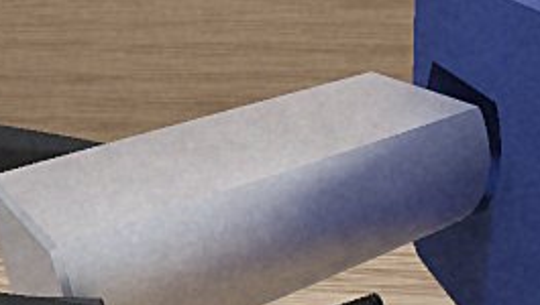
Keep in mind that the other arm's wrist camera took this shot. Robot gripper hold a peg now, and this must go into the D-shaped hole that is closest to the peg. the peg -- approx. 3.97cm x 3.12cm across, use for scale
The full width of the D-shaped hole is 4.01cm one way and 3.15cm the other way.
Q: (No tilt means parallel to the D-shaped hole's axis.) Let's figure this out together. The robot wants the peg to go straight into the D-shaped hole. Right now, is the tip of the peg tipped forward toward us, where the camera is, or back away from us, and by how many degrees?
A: Back away from us, 20 degrees.
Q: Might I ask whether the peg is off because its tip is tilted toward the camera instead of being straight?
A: No
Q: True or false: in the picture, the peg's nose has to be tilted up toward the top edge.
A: False
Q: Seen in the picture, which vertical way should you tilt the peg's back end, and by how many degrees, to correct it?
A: Up, 10°
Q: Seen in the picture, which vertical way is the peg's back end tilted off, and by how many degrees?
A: Down, 10°
